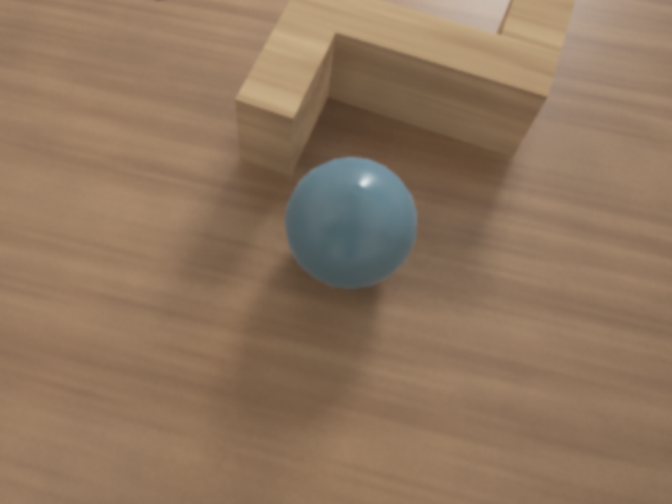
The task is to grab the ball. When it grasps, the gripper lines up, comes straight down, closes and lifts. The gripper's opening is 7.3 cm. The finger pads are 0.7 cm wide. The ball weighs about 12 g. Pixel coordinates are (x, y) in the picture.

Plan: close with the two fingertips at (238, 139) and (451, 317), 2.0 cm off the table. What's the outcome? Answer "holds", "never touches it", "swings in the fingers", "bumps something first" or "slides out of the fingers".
holds
